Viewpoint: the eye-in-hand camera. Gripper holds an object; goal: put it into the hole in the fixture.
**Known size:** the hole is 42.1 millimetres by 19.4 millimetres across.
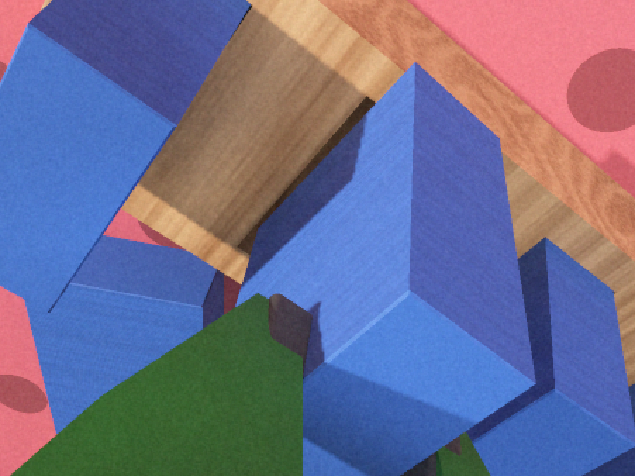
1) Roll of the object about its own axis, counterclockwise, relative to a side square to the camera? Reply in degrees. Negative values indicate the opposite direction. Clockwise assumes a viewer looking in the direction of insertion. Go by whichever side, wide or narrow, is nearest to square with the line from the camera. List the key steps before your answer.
Across its leading end, its midline runs from (330, 150) to (412, 216)
Square to the camera, that would run from (318, 178) to (427, 190)
So it's rolled about 36° clockwise
Answer: -36
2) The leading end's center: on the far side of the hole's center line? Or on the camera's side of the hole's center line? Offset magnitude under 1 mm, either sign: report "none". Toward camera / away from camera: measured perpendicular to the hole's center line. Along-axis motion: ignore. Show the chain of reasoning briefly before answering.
Leading end at (372, 184), hole at (339, 208)
Gap along the axis ≈ 4.6 mm
Pushed straight in, it lands at (376, 170)
Its miss has a component of 46.3 px towards the camera
Scale that way ≈ 4.68 px/mm
Offset = 46.3 / 4.68 = 9.9 mm
Answer: Camera's side
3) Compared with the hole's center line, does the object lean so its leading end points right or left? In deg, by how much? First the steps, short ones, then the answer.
Leading end at (372, 184)
50 mm back along its center line: (351, 391)
If it were straight, that would be at (325, 401)
The difference has a component of 22.6 px right
At about 8.02 px/mm, that's 22.6 / 8.02 = 2.8 mm
Its rear end leans asin(2.8 / 50) = 3° that way, so its leading end points left
Answer: Left, 3°
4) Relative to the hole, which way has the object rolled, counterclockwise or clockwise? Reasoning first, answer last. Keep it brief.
Across its leading end, its midline runs from (330, 150) to (412, 216)
Matched to the hole, that would run from (328, 152) to (414, 214)
So it's rolled about 3° clockwise
Answer: Clockwise
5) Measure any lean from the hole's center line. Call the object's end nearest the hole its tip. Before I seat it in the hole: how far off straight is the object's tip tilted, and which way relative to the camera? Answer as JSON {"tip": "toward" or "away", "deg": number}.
{"tip": "away", "deg": 3}
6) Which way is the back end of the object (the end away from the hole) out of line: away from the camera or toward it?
Toward it
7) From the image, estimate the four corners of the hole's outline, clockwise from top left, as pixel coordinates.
(366, 95), (455, 165), (317, 299), (236, 246)
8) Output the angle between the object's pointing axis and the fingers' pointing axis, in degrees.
1°
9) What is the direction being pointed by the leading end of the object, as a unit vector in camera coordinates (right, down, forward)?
[0.04, -0.66, 0.75]
